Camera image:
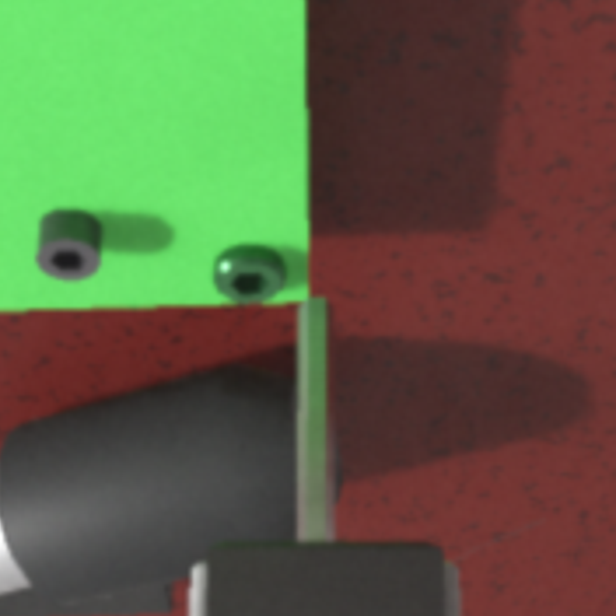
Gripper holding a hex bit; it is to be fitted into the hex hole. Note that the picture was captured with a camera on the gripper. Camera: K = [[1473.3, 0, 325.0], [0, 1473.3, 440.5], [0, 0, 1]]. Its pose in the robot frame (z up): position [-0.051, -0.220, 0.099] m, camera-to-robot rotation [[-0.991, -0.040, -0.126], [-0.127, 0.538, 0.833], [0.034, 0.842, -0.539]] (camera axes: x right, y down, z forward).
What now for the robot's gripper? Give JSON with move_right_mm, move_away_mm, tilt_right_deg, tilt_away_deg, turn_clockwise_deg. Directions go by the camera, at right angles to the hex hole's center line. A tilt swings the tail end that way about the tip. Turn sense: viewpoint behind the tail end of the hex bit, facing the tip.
{"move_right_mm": -22.2, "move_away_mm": -1.5, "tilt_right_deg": 2, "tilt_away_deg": 0, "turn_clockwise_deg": 0}
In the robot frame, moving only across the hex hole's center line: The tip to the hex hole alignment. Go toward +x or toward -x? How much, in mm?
+x, 22 mm
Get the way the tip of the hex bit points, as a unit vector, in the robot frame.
[-0.03, 0.00, -1.00]
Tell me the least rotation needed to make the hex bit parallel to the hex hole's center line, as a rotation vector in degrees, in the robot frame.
[0, -2, 0]
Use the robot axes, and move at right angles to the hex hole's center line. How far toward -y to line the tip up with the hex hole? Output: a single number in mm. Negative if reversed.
1
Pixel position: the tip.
[316, 304]
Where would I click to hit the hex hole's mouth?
[68, 261]
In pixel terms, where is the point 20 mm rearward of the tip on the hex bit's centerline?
[316, 496]
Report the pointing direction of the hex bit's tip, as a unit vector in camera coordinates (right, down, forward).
[0.00, -0.84, 0.54]
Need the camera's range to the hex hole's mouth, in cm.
13.4 cm
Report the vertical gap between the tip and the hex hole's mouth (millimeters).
3 mm
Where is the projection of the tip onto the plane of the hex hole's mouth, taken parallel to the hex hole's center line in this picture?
[315, 278]
